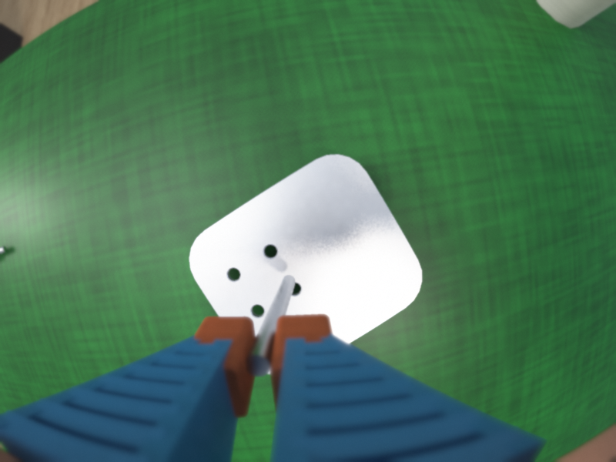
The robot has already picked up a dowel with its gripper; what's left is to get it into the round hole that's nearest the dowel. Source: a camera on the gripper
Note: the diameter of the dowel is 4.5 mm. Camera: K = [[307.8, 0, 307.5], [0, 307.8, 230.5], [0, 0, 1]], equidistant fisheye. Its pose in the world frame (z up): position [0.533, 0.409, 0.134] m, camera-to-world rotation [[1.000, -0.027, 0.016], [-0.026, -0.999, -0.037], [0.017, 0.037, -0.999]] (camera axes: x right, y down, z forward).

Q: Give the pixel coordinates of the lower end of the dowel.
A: [288, 281]

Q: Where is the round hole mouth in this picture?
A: [294, 289]

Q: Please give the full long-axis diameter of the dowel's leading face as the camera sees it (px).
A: 13

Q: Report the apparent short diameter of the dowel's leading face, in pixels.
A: 13

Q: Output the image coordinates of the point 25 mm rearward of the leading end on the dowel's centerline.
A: [279, 306]

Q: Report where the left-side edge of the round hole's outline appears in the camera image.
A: [287, 289]

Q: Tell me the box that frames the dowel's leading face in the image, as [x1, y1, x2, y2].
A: [282, 274, 295, 287]

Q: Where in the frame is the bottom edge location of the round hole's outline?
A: [294, 295]

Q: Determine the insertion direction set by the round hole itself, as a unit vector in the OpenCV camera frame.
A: [-0.02, -0.04, 1.00]

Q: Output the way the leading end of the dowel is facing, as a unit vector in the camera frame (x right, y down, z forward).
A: [0.04, -0.11, 0.99]

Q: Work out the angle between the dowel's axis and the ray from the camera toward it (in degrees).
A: 17

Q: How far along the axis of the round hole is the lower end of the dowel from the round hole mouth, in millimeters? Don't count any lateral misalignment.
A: Can't tell exactly from nearly end-on: about 1 to 14 mm. A look from the side would help.

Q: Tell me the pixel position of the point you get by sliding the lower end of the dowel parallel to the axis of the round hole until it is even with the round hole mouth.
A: [290, 275]

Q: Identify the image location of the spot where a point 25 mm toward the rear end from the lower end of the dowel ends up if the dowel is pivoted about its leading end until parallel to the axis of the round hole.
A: [284, 300]

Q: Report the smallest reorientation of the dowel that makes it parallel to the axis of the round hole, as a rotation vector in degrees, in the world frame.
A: [-4, 3, 0]

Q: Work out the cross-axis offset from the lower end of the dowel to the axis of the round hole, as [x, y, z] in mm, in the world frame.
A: [1.5, -5.4, 0.0]

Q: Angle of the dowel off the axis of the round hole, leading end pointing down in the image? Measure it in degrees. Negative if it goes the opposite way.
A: -4

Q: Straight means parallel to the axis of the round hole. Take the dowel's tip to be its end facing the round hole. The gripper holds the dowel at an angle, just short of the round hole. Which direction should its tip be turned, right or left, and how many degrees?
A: Left, 3 degrees

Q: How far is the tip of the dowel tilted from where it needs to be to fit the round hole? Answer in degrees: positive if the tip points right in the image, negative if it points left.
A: +3°

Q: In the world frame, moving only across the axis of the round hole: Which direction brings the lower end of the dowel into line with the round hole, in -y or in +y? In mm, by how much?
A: 5.4 mm -y

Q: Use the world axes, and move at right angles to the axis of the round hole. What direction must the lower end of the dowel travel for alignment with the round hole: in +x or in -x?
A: +x

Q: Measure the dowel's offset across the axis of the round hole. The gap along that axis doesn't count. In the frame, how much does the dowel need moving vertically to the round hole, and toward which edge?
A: 5.4 mm, toward the bottom edge

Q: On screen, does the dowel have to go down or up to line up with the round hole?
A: Down
